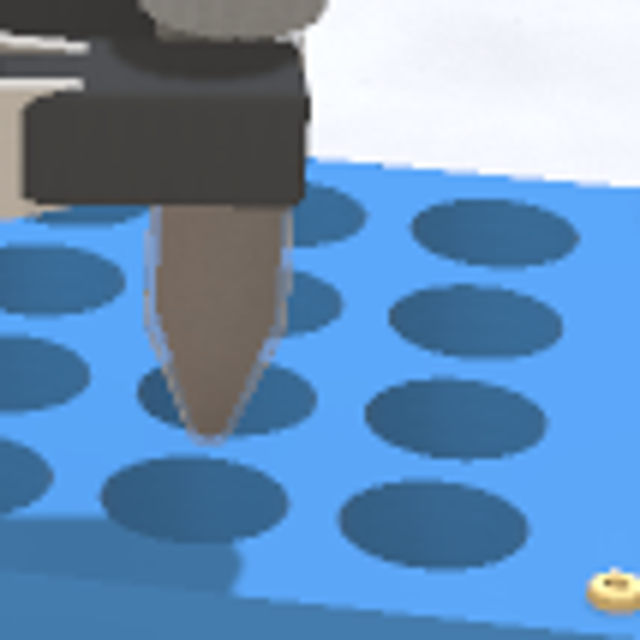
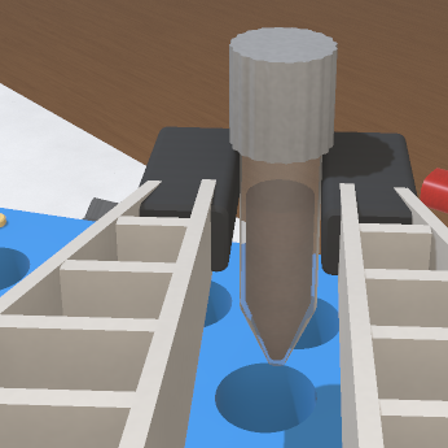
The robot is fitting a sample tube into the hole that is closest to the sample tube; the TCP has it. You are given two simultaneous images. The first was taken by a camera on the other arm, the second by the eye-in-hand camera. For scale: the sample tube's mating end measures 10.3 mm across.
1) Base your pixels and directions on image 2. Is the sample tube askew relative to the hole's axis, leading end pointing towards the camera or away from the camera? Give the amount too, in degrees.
0 degrees
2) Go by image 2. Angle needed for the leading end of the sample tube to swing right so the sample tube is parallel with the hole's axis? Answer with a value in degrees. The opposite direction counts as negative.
0
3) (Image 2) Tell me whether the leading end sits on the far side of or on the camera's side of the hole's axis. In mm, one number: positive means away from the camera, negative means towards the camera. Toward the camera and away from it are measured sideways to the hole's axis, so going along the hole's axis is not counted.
0.6
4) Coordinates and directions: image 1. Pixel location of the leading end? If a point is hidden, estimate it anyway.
(208, 439)
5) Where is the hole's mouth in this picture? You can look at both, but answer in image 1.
(194, 499)
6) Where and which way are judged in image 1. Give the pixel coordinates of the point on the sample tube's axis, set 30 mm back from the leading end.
(231, 44)
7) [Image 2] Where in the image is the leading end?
(276, 360)
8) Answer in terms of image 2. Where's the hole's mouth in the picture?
(266, 396)
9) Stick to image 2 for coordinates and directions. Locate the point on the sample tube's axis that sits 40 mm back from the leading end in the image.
(282, 86)
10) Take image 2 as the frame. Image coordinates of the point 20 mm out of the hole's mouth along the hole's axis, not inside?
(267, 271)
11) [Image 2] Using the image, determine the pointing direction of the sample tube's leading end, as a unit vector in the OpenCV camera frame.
[-0.03, 0.93, 0.36]
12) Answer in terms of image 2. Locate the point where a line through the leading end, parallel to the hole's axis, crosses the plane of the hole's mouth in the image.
(276, 393)
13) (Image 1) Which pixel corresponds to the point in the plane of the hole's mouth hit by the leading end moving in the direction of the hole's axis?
(204, 508)
